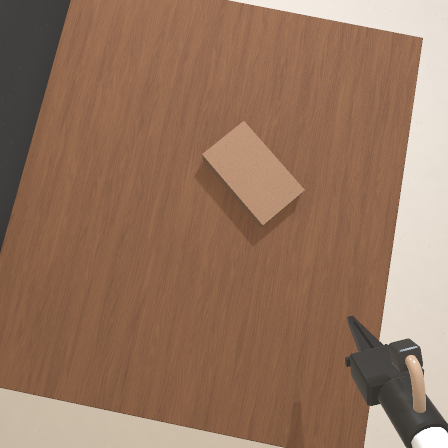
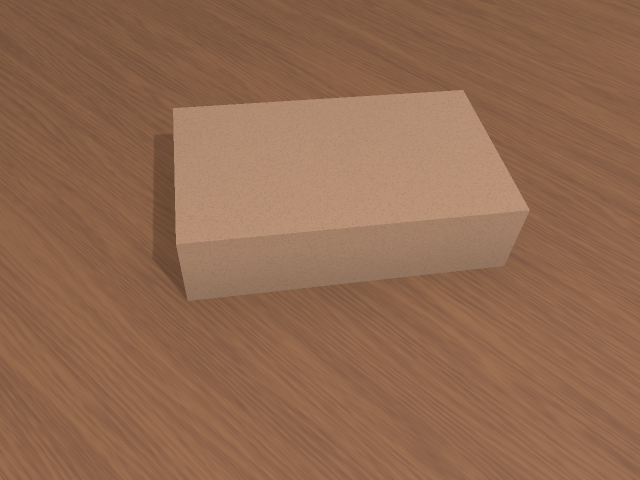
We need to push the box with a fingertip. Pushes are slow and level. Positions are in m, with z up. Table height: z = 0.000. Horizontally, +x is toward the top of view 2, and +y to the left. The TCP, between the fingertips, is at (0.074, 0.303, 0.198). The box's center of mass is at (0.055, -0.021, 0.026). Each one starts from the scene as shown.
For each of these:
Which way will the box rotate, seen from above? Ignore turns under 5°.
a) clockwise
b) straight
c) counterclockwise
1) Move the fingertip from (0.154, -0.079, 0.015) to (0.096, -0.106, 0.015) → a
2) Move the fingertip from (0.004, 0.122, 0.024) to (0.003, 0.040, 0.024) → c
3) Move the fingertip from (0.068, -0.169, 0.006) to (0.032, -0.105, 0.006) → a
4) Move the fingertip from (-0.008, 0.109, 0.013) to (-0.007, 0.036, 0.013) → c
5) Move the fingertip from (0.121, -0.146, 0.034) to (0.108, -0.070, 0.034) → c
